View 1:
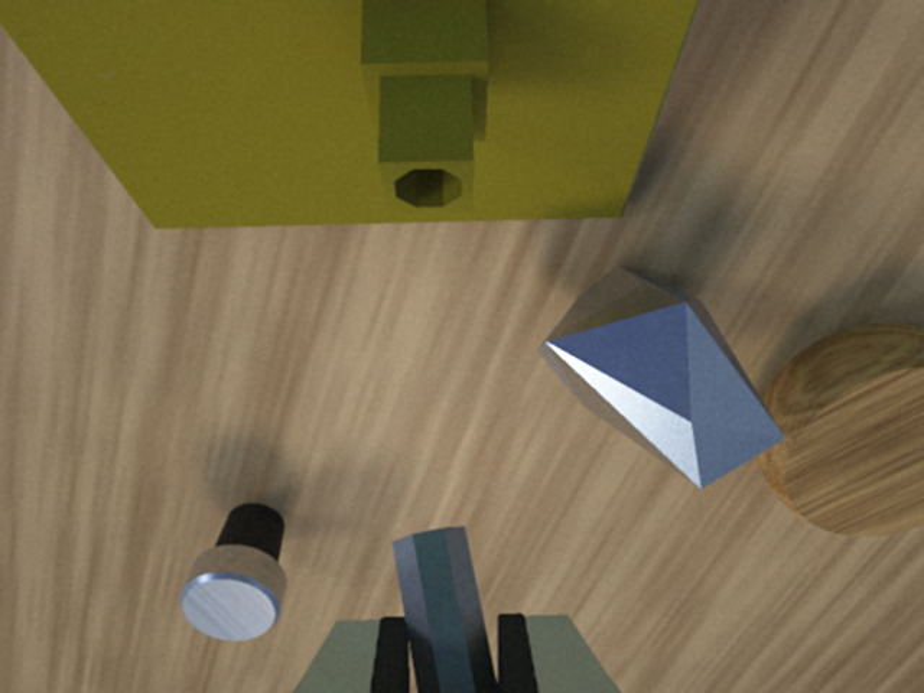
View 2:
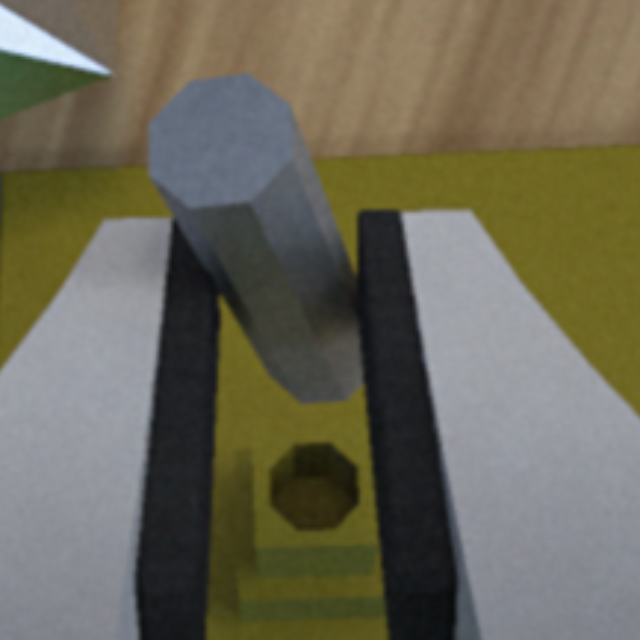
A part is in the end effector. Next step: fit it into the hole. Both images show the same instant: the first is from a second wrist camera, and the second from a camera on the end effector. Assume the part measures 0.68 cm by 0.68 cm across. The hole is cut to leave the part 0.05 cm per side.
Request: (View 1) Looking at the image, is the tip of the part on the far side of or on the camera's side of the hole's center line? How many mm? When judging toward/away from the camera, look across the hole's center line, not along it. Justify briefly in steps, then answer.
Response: View 1: leading end at (428,535), hole at (428,188)
View 2: leading end at (322,351), hole at (314,486)
Let g be the gap along the axis, d the offset away from view 1's camera, and s the offset to the right in view 1
s ≈ -0.3 mm
In view 1 it looks 31.9 mm out along the axis: 0.83 g + 0.56 d = 31.9
In view 2 it looks 8.5 mm out along the axis: 0.27 g + 0.96 d - 0.03 s = 8.5
Solving: g = 40.1 mm, d = -2.4 mm
Answer: Camera's side, 2.4 mm
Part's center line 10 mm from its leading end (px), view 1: (450,648)
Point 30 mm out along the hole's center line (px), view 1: (430,437)
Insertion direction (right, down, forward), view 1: [-0.02, -0.93, 0.37]
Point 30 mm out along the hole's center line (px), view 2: (317,369)
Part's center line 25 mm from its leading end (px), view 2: (235,173)
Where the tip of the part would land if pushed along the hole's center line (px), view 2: (317,513)
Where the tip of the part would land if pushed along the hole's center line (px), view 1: (426,176)
